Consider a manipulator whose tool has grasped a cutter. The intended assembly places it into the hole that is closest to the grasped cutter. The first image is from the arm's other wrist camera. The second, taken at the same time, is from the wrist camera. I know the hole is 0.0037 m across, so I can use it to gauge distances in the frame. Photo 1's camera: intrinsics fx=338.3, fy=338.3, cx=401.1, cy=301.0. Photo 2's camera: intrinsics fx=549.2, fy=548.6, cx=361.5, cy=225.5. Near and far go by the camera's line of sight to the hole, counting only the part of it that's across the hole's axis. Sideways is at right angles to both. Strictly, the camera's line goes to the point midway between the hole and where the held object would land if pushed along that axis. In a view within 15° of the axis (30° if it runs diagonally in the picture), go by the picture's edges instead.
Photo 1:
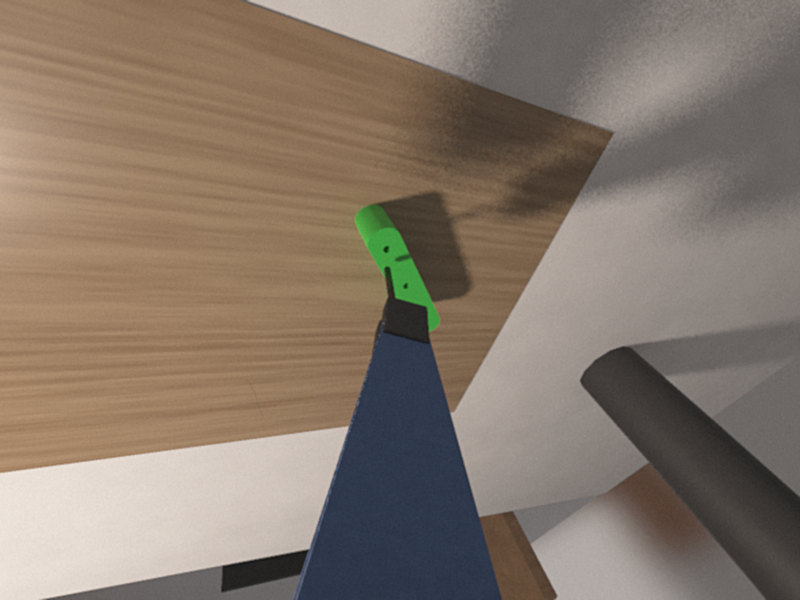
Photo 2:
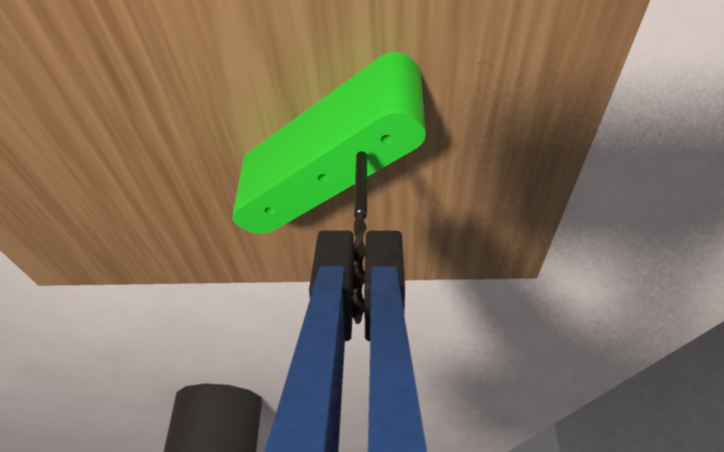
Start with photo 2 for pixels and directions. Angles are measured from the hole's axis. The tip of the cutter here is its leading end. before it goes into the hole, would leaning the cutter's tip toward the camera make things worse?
no

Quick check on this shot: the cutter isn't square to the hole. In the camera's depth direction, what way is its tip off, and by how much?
Away from the camera, 13°

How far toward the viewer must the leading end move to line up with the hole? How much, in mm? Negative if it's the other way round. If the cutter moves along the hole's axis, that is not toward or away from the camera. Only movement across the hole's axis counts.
+0.6
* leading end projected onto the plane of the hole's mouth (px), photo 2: (362, 140)
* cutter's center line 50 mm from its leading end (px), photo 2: (358, 295)
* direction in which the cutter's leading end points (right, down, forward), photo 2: [0.01, -0.67, 0.75]

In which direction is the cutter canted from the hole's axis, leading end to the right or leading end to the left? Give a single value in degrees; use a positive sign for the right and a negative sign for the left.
0
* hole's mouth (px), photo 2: (386, 139)
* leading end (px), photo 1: (387, 268)
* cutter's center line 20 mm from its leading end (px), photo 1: (391, 293)
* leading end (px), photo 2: (361, 155)
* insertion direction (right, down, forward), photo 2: [0.01, -0.81, 0.58]

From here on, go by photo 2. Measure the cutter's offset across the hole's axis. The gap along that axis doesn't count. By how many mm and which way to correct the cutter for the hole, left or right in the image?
6.9 mm right
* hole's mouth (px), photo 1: (386, 249)
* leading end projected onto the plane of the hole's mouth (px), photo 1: (383, 262)
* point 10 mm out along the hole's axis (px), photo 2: (387, 166)

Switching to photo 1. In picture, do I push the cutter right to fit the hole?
Yes
